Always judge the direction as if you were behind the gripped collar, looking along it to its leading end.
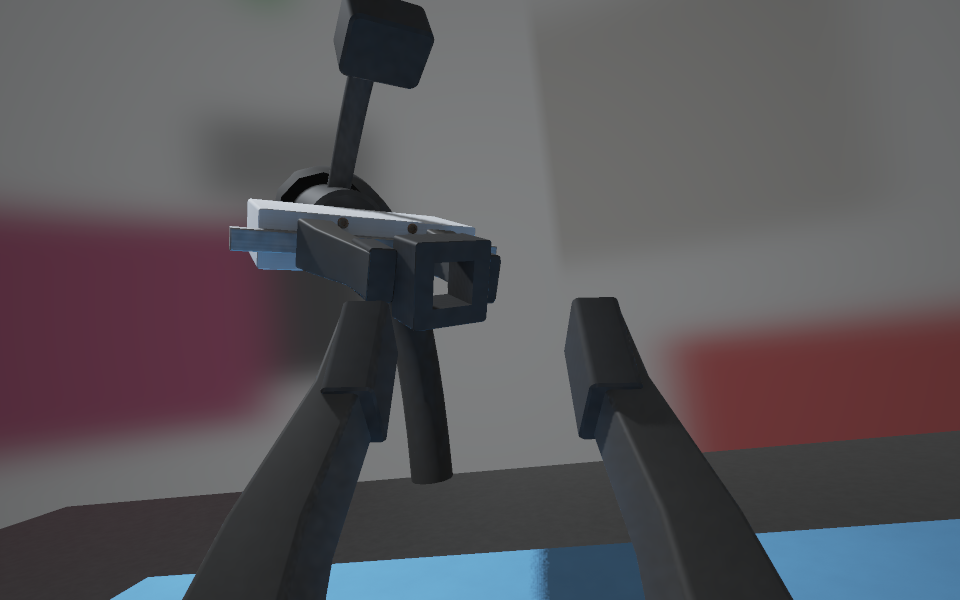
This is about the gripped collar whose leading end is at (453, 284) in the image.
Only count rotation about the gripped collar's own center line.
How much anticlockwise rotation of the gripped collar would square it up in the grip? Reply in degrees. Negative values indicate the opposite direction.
5
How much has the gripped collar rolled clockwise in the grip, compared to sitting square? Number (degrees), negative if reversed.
5
